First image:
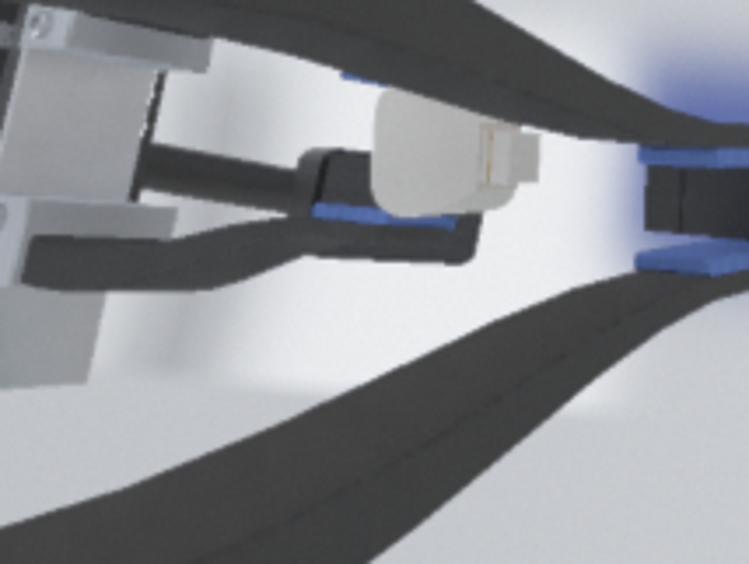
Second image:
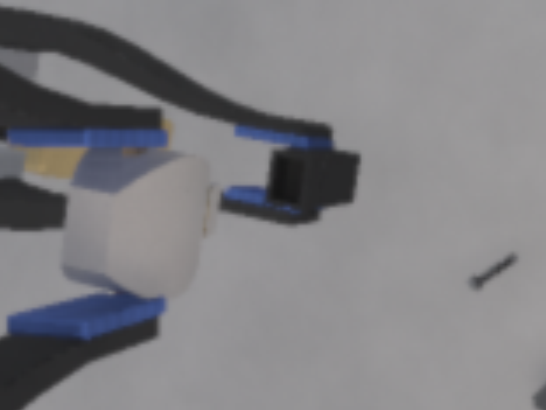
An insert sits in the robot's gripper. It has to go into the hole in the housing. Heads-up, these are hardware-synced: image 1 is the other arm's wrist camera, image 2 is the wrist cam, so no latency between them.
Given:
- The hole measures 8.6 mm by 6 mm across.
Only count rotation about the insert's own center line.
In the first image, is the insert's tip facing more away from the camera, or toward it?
toward
